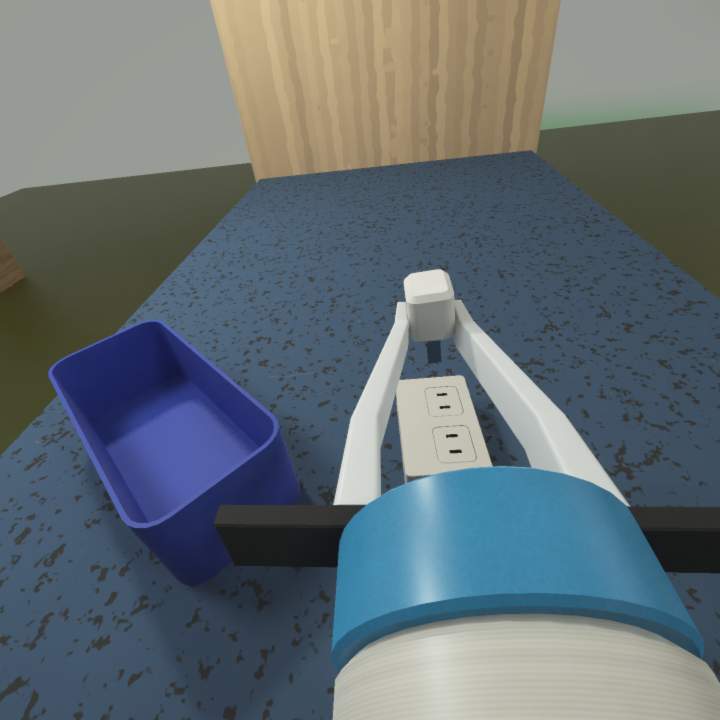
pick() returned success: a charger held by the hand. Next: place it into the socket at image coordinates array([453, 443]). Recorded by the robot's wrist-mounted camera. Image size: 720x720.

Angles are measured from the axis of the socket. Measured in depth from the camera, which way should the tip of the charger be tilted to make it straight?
Toward the camera
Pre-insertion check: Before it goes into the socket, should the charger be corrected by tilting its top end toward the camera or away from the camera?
Its top end should be tilted 3° away from the camera.
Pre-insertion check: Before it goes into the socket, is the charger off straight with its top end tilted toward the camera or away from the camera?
Its top end is tilted 3° toward the camera.
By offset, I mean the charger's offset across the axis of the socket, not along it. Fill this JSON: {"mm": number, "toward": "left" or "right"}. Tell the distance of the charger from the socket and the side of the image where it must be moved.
{"mm": 13.3, "toward": "right"}
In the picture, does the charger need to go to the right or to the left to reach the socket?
It needs to go to the right.
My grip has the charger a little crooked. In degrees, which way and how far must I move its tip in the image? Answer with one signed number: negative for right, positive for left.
4°
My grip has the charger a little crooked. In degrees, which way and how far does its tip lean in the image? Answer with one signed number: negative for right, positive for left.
-4°
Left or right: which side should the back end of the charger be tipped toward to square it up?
Right
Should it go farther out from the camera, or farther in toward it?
Farther out from the camera, 12.1 mm.
